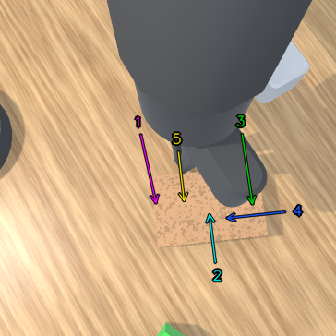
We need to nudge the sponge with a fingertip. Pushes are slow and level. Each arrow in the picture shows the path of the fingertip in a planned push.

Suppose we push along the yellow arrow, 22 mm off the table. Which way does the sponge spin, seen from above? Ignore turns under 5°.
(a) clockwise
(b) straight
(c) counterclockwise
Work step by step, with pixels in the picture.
The push goes from [178, 151] to [184, 200].
In the picture, it goes mostly down.
The center of mass is at [207, 207].
The push's line passes left of the center of mass.
Pushing down, left of the center of mass, turns it counterclockwise.
Answer: c
